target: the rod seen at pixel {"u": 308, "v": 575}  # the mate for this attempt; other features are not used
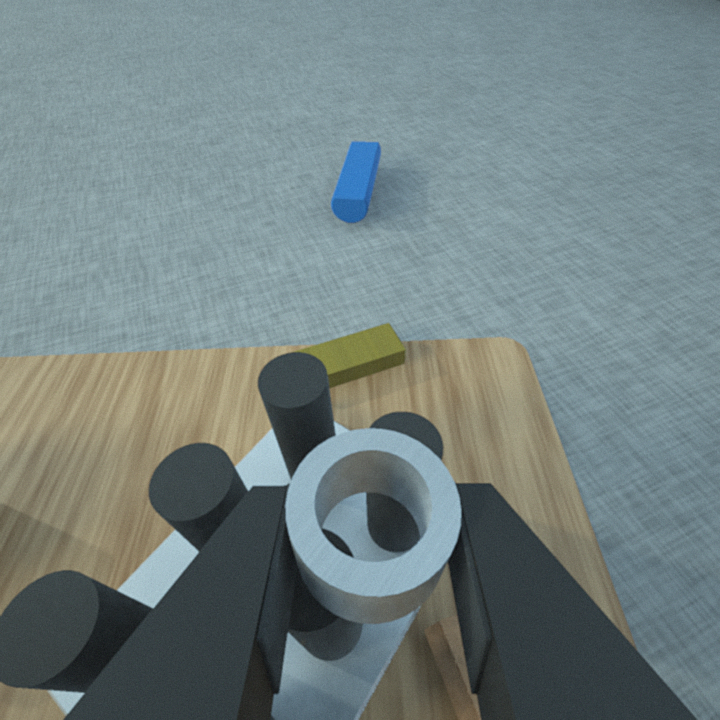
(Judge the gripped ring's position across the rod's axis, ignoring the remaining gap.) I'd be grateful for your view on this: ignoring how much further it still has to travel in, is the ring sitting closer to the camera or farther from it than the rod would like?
farther

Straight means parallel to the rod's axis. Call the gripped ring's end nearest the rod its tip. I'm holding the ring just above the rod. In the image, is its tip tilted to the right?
No

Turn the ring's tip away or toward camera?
away

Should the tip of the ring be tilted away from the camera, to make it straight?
Yes

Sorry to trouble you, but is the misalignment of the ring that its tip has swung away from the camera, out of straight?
No

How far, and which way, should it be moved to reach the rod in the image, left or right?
14.3 mm left
